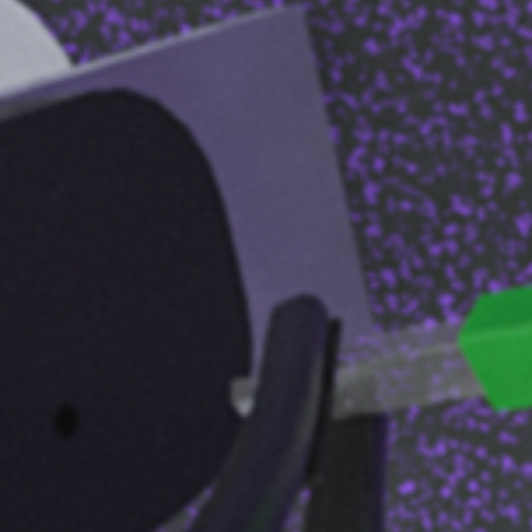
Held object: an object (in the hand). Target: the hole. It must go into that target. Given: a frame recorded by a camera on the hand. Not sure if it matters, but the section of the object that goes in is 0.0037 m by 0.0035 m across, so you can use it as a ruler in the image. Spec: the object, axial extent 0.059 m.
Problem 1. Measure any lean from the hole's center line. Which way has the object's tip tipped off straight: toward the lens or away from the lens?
Away from the lens, by 2.8°.
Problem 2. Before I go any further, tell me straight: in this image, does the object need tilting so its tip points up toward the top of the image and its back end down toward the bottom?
Yes
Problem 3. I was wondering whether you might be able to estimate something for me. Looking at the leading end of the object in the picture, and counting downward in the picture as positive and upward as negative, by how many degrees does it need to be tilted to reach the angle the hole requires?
-6.7°
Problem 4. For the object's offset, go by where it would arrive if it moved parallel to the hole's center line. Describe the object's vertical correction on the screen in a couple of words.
Move it down
